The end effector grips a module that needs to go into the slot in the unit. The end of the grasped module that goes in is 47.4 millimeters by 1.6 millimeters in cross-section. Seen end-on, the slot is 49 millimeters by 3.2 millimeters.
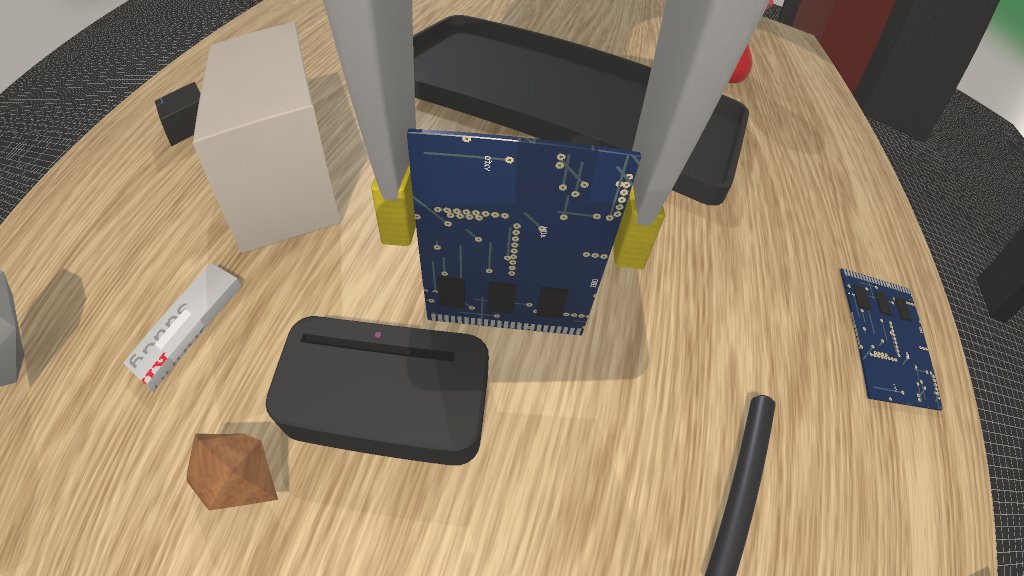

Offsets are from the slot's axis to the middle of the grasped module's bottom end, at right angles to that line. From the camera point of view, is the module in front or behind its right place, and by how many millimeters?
Behind, 1.4 mm

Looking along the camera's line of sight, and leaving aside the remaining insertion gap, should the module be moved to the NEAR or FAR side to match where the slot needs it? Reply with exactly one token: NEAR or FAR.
NEAR

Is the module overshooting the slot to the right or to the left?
right

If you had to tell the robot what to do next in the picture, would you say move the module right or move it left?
I'd say move it left.

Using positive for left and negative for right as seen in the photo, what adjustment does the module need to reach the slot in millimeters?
+40.1 mm
